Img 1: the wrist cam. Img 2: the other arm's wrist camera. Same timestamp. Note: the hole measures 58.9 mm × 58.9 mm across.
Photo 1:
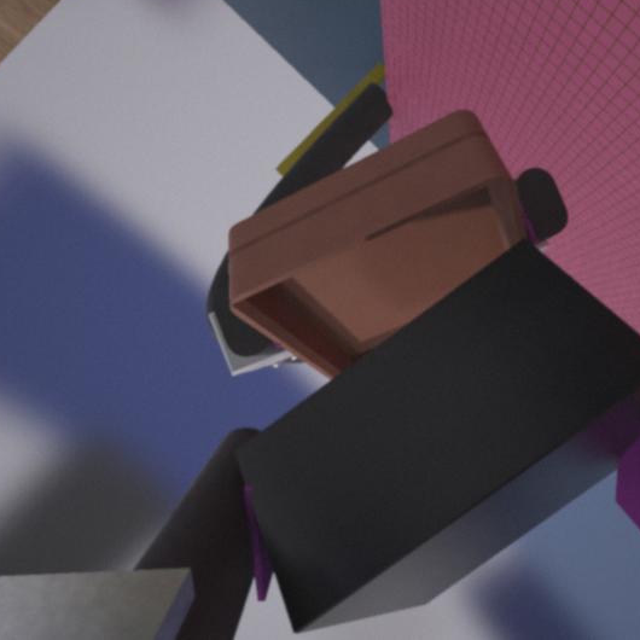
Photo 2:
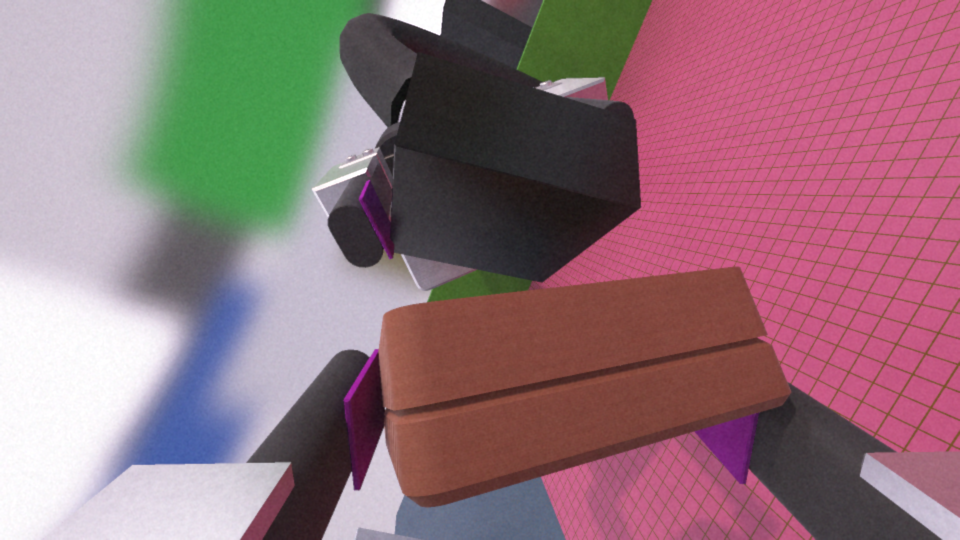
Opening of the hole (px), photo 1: [408, 314]
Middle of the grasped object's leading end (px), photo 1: [427, 400]
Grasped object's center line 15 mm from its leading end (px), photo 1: [469, 461]
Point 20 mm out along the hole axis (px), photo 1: [428, 383]
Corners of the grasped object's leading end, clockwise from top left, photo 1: [234, 449], [523, 236], [546, 369], [370, 496]
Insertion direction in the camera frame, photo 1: [-0.20, -0.81, 0.55]
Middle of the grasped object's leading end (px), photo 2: [490, 234]
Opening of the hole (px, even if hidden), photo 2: [522, 323]
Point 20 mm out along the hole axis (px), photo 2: [505, 245]
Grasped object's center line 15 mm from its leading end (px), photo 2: [495, 190]
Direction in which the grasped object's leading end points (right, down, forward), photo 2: [-0.11, 0.92, -0.37]
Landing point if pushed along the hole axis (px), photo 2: [510, 330]
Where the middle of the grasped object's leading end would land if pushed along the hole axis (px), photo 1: [397, 294]

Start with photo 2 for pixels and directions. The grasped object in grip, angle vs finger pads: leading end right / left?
Left

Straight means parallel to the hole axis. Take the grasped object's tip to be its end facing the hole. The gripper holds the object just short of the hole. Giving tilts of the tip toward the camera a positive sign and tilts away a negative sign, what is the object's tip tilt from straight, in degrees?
+7°

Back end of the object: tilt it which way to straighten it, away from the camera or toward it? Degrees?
Toward the camera, 7°

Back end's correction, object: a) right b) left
b

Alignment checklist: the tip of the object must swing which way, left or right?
right

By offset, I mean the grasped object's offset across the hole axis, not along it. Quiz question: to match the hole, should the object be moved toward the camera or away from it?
Toward it

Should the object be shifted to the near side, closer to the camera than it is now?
Yes

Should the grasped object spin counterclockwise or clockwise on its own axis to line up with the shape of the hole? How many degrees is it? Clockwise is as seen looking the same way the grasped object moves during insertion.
Counterclockwise, 1°

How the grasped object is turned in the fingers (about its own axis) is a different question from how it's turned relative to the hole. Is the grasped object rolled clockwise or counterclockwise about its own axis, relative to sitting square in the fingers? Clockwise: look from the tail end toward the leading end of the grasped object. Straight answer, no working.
Counterclockwise
